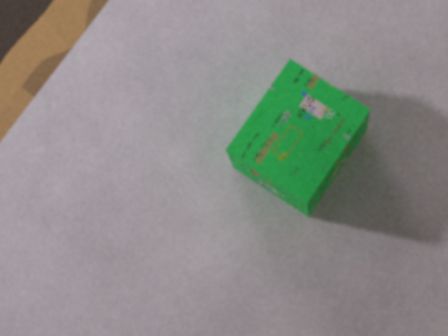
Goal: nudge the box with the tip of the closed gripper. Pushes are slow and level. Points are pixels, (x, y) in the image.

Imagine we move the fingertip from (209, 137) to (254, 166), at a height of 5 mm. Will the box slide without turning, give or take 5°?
No
